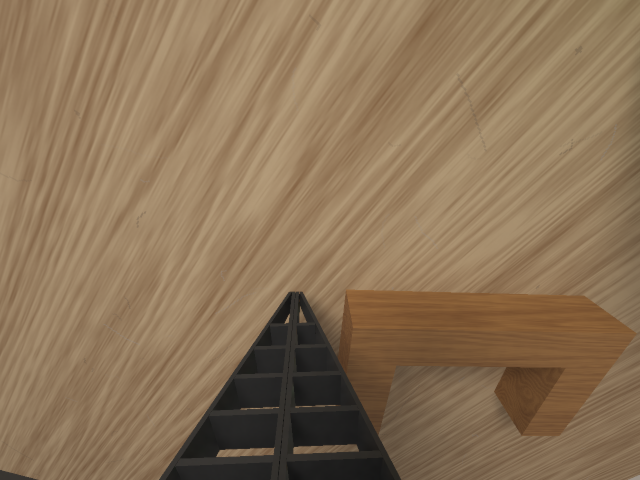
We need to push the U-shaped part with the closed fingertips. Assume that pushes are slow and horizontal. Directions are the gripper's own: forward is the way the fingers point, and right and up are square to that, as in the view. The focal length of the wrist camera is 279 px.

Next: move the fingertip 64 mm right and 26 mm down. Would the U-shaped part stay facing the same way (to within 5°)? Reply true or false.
true
